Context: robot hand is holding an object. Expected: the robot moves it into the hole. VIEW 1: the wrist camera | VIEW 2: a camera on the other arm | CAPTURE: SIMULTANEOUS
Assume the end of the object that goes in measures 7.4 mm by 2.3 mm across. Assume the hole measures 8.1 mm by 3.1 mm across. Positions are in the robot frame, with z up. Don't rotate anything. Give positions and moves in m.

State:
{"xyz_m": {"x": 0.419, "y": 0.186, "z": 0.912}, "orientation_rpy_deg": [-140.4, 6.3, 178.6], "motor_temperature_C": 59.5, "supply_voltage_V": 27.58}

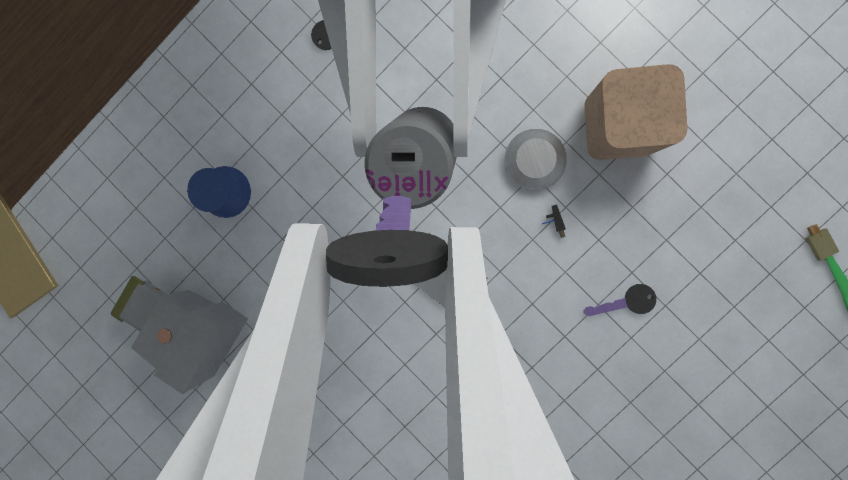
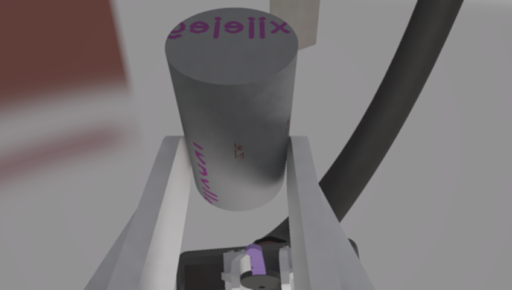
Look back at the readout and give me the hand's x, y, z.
{"x": 0.419, "y": 0.186, "z": 0.912}
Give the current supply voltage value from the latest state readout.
27.58 V
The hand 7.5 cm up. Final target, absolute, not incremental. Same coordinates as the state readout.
{"x": 0.419, "y": 0.186, "z": 0.987}
